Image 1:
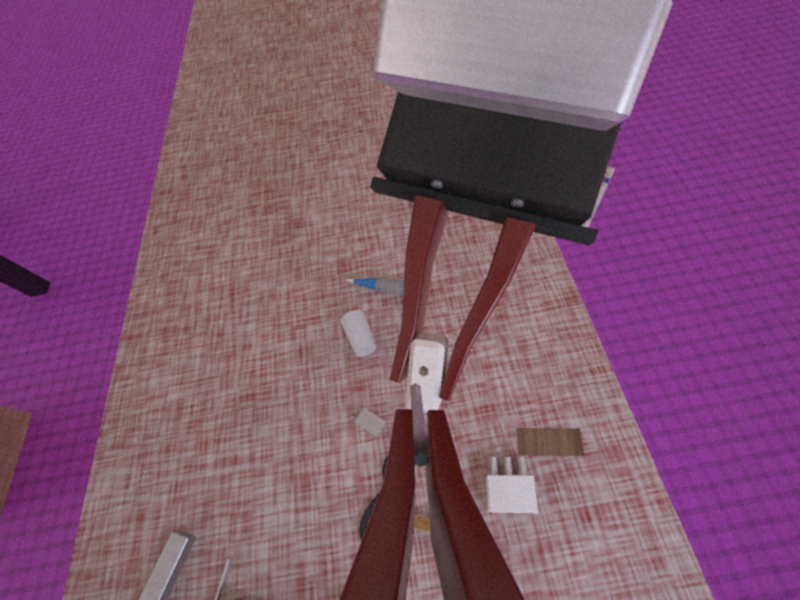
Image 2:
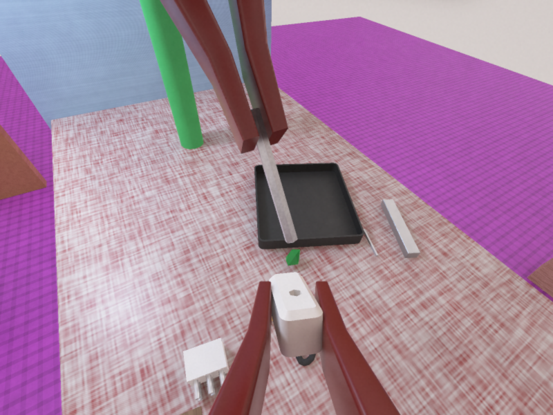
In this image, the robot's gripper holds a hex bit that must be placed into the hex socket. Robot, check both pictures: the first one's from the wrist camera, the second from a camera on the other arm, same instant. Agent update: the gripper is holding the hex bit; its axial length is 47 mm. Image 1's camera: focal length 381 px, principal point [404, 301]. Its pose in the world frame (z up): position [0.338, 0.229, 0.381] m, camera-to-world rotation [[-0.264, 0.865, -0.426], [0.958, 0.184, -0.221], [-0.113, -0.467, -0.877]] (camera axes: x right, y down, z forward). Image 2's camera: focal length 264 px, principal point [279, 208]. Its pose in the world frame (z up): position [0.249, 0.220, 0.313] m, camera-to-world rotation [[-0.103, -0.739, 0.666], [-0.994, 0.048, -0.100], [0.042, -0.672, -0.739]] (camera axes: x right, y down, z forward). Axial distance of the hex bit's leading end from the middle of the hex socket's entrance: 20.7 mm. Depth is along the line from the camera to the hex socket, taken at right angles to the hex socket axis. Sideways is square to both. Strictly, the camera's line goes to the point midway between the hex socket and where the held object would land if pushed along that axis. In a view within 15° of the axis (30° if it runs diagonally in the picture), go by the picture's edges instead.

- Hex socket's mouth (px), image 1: [423, 371]
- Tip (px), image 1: [415, 388]
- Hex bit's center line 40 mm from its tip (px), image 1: [419, 446]
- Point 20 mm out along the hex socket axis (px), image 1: [413, 387]
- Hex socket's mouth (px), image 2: [295, 292]
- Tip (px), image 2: [291, 240]
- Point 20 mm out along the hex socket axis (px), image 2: [294, 242]
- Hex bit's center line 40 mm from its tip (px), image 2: [258, 130]
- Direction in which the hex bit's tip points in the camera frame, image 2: [0.28, 0.94, 0.21]
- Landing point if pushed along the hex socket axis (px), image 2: [292, 293]
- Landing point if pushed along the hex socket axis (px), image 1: [425, 371]
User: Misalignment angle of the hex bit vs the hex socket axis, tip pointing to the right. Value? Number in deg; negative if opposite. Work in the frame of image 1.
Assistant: -14
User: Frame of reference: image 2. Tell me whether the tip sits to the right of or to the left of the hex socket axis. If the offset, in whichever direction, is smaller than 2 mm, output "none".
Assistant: none
